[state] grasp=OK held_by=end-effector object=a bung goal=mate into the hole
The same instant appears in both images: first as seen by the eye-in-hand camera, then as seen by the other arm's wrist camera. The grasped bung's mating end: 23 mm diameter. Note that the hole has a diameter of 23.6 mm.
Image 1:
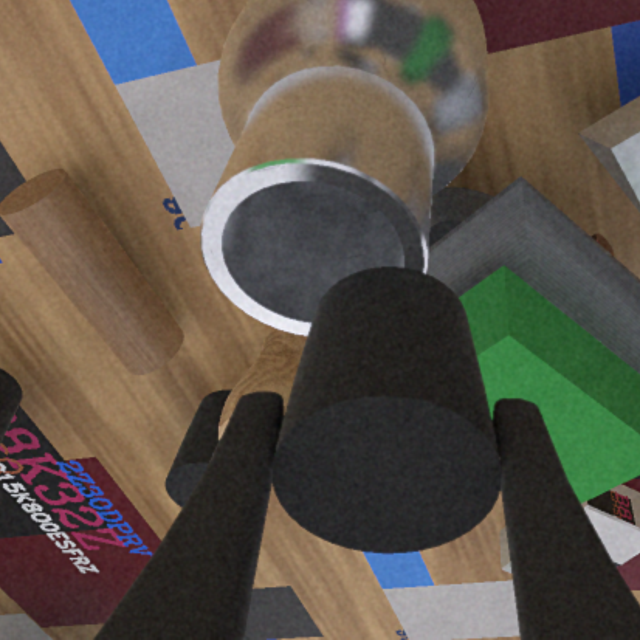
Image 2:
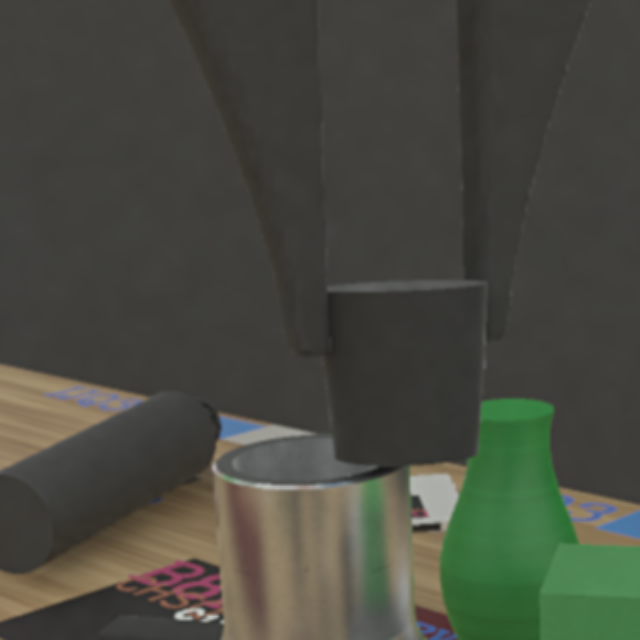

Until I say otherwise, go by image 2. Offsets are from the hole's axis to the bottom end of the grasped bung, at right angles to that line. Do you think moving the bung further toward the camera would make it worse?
Yes
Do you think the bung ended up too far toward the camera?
Yes
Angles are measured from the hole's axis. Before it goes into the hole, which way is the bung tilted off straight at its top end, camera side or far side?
Far side
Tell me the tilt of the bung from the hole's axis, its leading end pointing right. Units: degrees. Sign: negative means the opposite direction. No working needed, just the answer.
-1
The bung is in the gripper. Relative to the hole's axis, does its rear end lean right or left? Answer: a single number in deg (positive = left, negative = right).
-1
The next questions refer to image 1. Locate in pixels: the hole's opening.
[312, 257]
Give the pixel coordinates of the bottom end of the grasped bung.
[390, 330]
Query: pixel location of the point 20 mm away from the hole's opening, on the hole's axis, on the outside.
[281, 378]
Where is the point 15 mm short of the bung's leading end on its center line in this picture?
[388, 414]
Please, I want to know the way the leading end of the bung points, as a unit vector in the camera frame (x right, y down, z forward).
[0.02, -0.50, 0.87]
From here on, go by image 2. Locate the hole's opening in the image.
[310, 458]
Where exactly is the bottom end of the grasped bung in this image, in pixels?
[406, 454]
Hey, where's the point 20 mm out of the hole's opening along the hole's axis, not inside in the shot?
[303, 326]
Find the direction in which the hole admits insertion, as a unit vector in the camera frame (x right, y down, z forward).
[0.06, 0.95, 0.31]
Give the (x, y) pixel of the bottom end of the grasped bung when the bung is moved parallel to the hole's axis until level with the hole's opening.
[406, 463]
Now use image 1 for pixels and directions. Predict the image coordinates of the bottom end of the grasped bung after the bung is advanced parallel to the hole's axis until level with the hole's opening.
[391, 323]
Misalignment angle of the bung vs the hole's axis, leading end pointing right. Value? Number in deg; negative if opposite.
-3
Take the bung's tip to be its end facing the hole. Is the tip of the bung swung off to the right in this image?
No.
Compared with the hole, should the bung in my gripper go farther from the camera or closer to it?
It should go closer to the camera.
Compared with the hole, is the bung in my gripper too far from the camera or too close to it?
It's too far from the camera.
